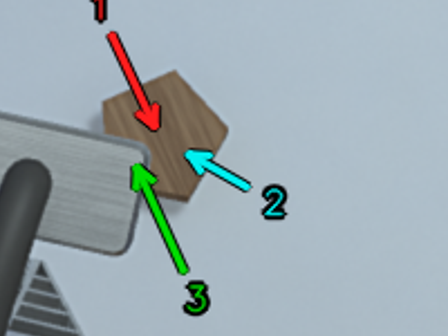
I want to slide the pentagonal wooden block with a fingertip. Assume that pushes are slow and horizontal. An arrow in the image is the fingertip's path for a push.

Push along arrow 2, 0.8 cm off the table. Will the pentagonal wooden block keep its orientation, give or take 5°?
Yes

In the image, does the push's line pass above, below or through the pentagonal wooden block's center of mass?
Through it

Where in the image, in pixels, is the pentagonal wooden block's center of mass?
[160, 138]

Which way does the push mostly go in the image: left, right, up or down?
left

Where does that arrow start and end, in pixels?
From [246, 186] to [189, 154]
